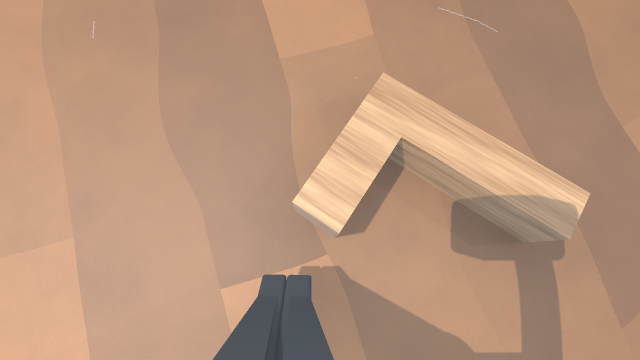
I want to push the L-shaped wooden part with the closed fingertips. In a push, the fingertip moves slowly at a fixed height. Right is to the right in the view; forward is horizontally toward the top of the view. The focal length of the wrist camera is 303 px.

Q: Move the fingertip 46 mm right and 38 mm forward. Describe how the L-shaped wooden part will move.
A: It slides along with almost no turn.

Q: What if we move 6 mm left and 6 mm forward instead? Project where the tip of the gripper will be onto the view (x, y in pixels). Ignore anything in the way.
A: (272, 267)

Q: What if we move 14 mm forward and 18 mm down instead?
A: (291, 249)
